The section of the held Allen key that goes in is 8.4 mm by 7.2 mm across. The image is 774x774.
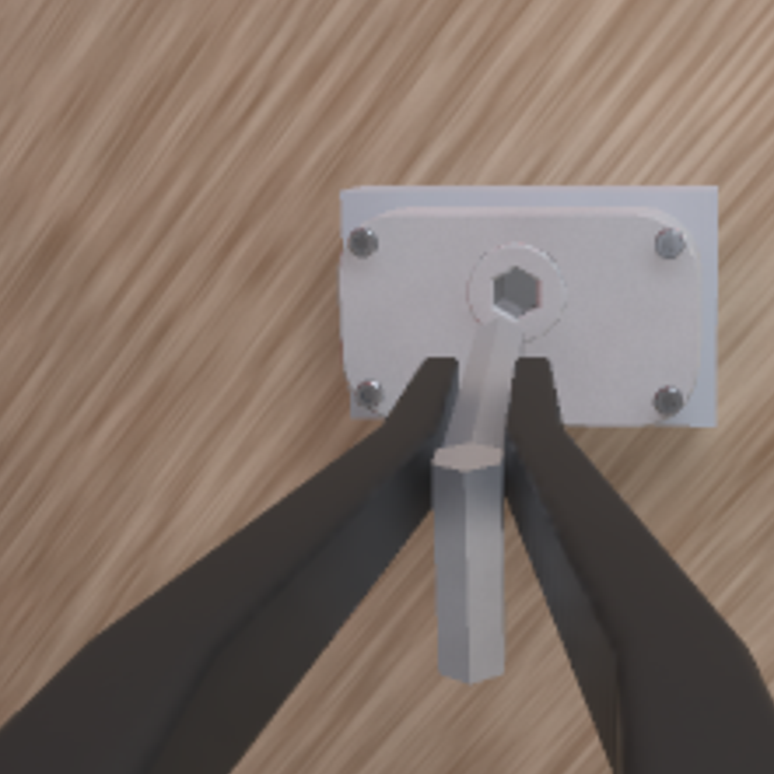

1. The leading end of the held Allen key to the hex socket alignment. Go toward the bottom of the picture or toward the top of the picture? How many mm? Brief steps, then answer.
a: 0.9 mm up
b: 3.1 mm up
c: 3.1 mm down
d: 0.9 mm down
Tip at [500, 341], hex socket at [515, 294]
Gap along the axis ≈ 27.3 mm
Pushed straight in, it lands at [528, 311]
Its miss has a component of 17.2 px toward the bottom of the picture
Scale that way ≈ 5.52 px/mm
Offset = 17.2 / 5.52 = 3.1 mm
Answer: b
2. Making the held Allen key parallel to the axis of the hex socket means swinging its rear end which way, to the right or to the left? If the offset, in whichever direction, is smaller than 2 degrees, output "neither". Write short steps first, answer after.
Tip at [500, 341]
50 mm back along its center line: [475, 460]
If it were straight, that would be at [419, 426]
The difference has a component of 54.0 px to the right
At about 8.5 px/mm, that's 54.0 / 8.5 = 6.4 mm
Its rear end leans asin(6.4 / 50) = 7° that way, so its tip points to the left
Answer: Left
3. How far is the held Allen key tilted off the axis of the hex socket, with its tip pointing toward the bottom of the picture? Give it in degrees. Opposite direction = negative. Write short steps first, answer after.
Tip at [500, 341]
50 mm back along its center line: [475, 460]
If it were straight, that would be at [419, 426]
The difference has a component of 33.9 px toward the bottom of the picture
At about 8.37 px/mm, that's 33.9 / 8.37 = 4.1 mm
Its rear end leans asin(4.1 / 50) = 5° that way, so its tip points toward the top of the picture
Answer: -5
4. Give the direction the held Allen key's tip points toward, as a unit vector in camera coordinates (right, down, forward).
[0.00, -0.26, 0.96]
